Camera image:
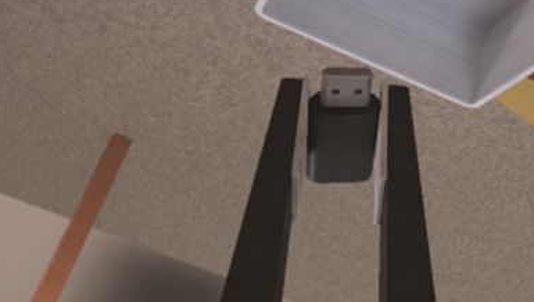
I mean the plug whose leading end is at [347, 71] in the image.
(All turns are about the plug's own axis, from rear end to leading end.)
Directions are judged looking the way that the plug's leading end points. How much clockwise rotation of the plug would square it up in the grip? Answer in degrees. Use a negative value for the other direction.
-6

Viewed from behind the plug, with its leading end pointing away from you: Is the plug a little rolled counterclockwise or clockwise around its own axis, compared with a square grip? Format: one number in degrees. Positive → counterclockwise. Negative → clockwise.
-6

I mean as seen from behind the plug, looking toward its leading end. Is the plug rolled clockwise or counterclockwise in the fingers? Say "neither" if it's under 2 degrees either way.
clockwise
